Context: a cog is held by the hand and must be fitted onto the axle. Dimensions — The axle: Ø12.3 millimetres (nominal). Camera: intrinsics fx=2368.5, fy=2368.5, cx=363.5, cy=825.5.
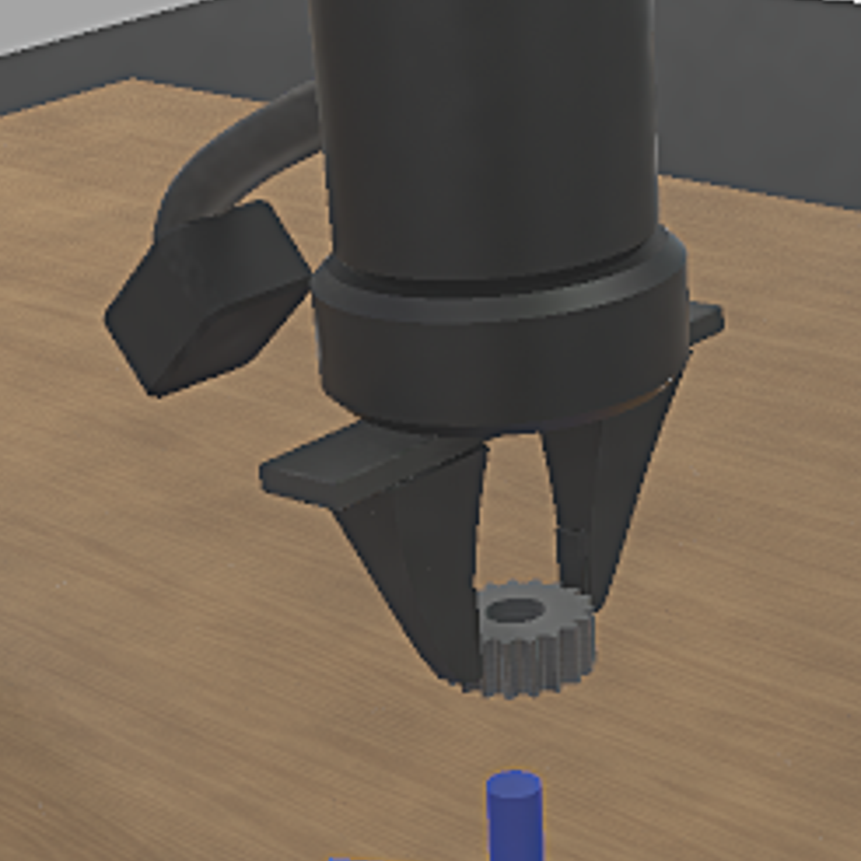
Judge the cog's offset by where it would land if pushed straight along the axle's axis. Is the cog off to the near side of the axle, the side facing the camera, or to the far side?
far

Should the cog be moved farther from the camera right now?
No

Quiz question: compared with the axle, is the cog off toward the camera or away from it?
Away from it

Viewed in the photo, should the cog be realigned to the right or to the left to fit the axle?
Left

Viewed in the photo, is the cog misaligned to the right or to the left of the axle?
Right

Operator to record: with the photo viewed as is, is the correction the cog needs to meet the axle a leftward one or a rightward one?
Leftward
